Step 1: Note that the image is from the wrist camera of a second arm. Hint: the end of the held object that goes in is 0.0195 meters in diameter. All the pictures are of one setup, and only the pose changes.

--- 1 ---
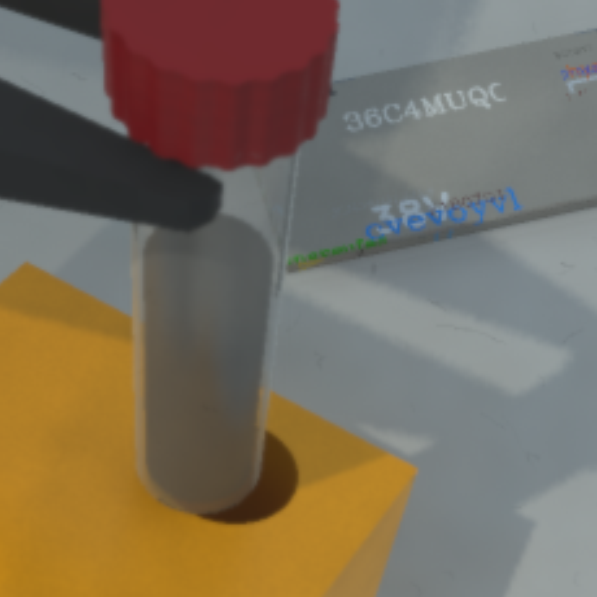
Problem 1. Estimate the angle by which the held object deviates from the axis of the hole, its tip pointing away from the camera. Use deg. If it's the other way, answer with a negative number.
7
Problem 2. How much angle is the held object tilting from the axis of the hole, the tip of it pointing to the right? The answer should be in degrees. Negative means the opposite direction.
2
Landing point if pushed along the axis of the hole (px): (197, 472)

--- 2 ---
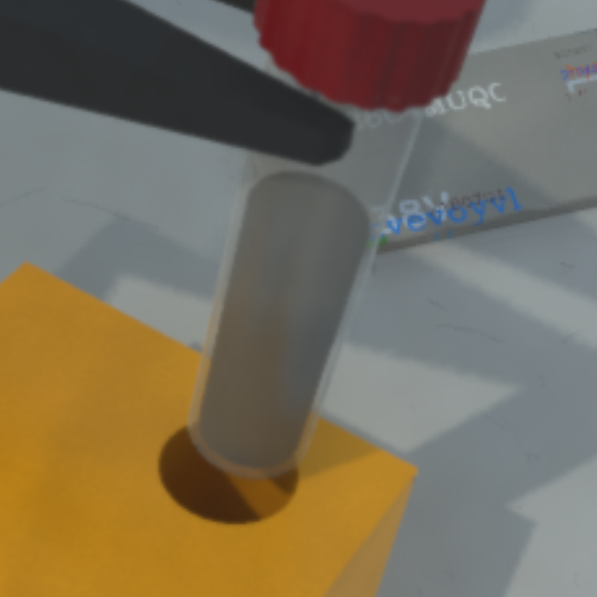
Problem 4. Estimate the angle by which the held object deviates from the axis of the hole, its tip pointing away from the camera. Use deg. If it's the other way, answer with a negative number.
2
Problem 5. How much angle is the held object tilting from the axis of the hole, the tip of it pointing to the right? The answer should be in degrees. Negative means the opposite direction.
-4
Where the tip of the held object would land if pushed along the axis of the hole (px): (245, 448)
